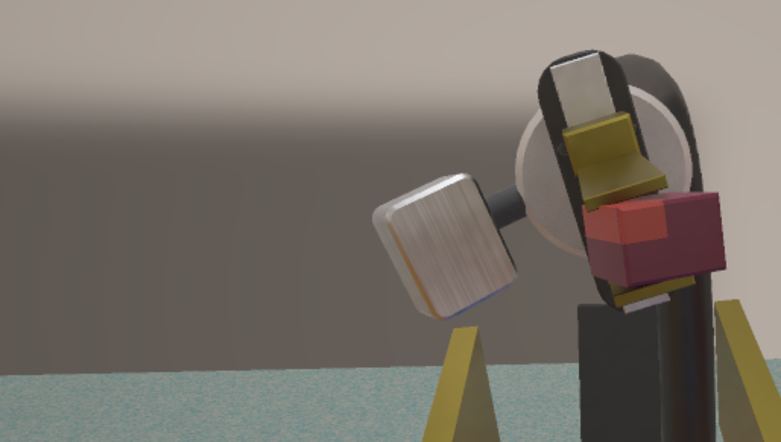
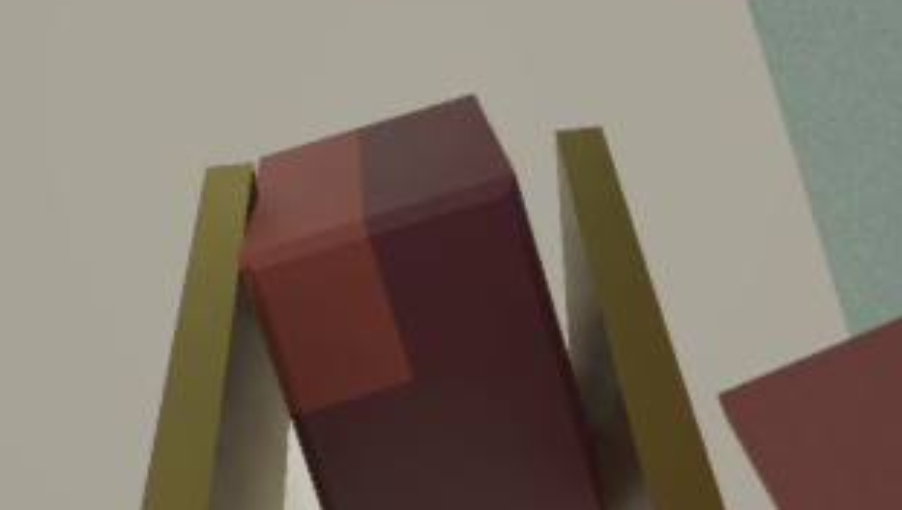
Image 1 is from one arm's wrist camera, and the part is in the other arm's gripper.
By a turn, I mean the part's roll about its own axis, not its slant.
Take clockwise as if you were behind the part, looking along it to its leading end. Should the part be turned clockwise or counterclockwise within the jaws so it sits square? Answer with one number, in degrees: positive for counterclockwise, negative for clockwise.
-10.5
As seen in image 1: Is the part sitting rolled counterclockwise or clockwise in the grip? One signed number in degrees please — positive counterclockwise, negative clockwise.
-10.5
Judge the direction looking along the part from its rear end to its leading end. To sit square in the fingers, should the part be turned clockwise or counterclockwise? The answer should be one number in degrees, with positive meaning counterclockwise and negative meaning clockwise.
-10.5
